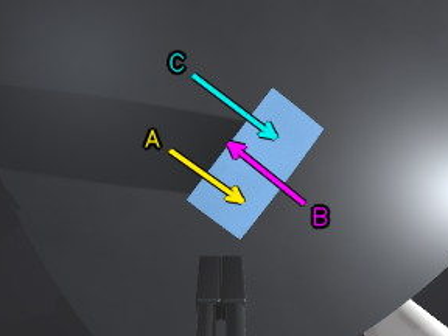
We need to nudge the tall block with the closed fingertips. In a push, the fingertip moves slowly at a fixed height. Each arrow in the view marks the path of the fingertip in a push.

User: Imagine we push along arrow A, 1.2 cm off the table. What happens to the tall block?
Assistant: It slides, and turns counterclockwise by about 60° (seen from above).
